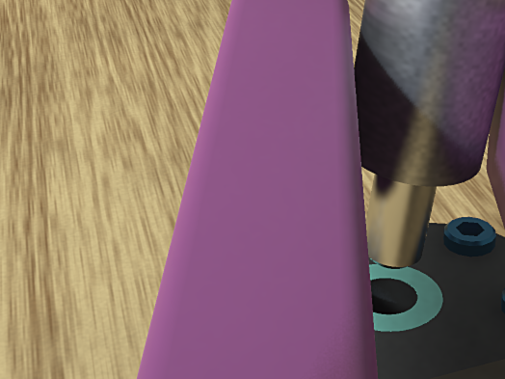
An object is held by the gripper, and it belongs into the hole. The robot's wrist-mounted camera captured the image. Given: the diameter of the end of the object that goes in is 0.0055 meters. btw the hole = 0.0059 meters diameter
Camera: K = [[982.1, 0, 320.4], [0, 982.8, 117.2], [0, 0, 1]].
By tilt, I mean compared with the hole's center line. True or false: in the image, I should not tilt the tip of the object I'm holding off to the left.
True
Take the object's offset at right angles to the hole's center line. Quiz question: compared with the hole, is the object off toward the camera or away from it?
Toward it
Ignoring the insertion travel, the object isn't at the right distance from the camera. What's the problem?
It's too close to the camera.
